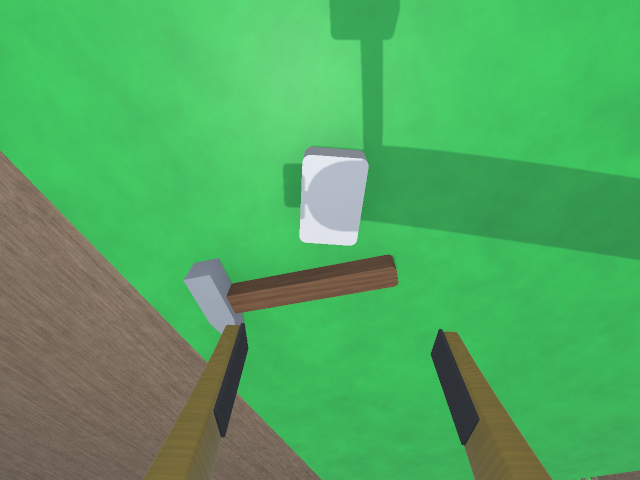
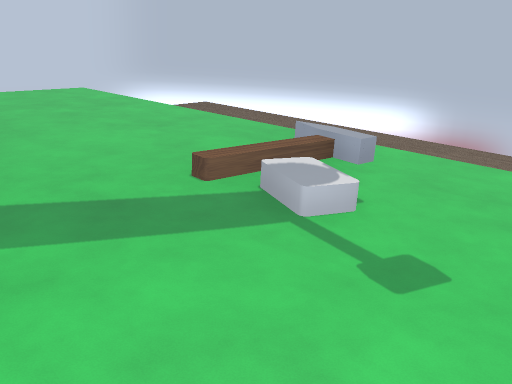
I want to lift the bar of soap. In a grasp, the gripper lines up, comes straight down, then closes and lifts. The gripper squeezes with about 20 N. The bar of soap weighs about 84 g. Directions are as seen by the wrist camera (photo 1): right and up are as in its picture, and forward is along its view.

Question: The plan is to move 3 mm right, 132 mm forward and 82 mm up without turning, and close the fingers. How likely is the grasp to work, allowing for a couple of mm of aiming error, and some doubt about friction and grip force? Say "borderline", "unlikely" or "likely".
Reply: likely
